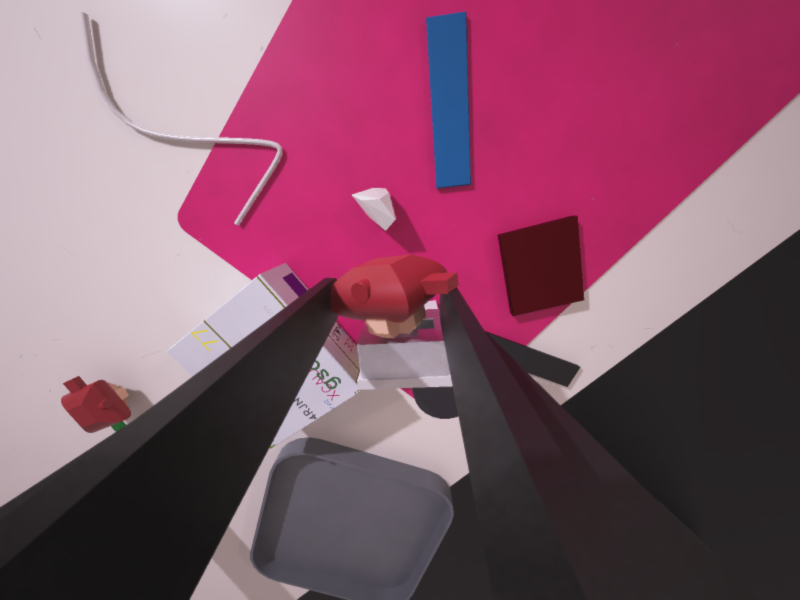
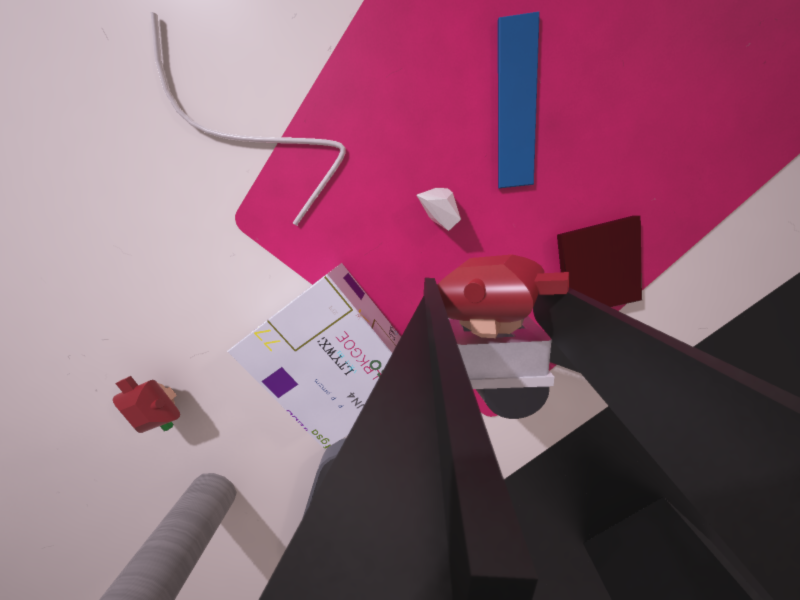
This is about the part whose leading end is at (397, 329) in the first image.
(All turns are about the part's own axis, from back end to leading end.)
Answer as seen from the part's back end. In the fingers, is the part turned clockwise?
yes
